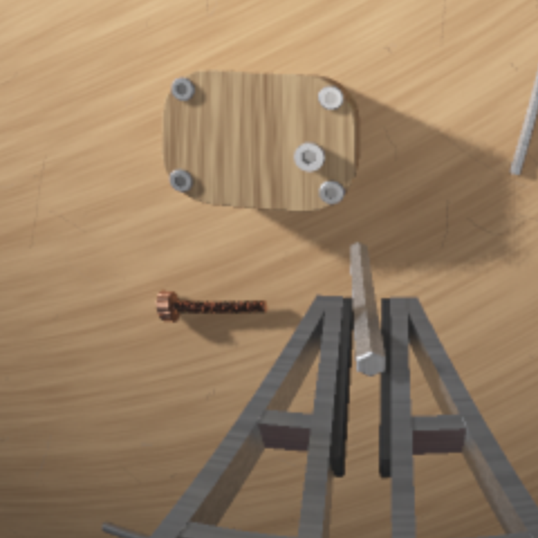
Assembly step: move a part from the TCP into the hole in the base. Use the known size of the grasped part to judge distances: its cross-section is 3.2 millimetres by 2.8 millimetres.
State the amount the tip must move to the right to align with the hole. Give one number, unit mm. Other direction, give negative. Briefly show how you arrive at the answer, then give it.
Tip at (358, 250), hole at (308, 157)
Gap along the axis ≈ 38.5 mm
Pushed straight in, it lands at (366, 204)
Its miss has a component of 58.3 px to the right
Scale that way ≈ 4.45 px/mm
Offset = 58.3 / 4.45 = 13.1 mm
Answer: -13.1
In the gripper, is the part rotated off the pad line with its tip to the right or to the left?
left
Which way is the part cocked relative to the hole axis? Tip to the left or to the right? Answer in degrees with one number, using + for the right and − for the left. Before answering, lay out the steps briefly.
Tip at (358, 250)
30 mm back along its center line: (365, 313)
If it were straight, that would be at (347, 314)
The difference has a component of 18.0 px to the right
At about 8.51 px/mm, that's 18.0 / 8.51 = 2.1 mm
Its tail end leans asin(2.1 / 30) = 4° that way, so its tip points to the left
Answer: -4
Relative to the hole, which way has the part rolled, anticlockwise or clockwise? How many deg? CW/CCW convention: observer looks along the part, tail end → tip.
Can't tell exactly from this view: somewhere between 10° clockwise and 30° anticlockwise. A closer look or another angle would help.
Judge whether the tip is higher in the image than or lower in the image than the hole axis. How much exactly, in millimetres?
lower, 11.0 mm
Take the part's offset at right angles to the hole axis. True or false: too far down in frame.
True
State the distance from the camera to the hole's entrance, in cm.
14.6 cm
